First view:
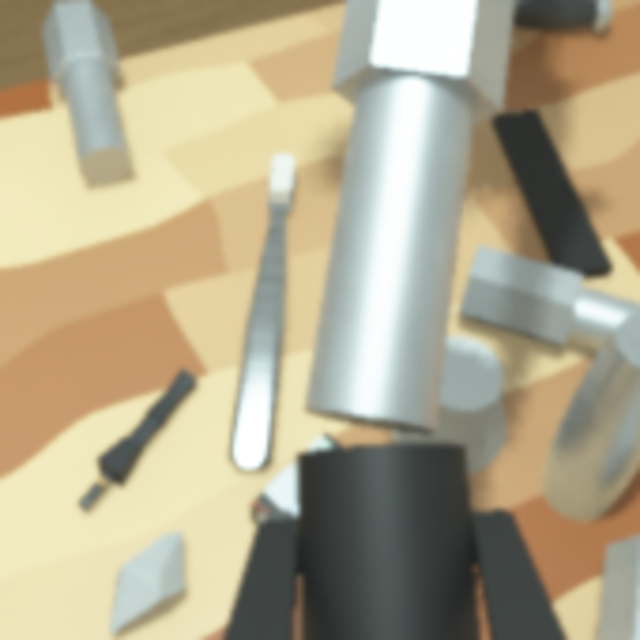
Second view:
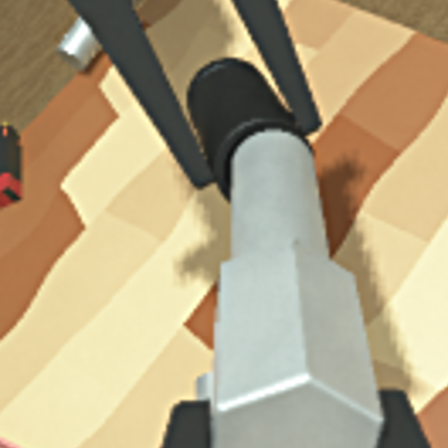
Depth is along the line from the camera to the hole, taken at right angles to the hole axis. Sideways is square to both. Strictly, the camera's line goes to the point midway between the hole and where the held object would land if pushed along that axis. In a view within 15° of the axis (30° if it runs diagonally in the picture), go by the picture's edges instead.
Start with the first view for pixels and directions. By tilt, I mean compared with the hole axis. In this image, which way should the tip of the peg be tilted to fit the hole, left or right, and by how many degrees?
Right, 12 degrees

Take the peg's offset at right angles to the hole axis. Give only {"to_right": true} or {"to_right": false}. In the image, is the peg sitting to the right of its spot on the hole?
{"to_right": false}

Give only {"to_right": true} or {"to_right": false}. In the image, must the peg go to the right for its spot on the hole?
{"to_right": true}

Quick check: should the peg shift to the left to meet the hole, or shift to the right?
It should shift to the right.
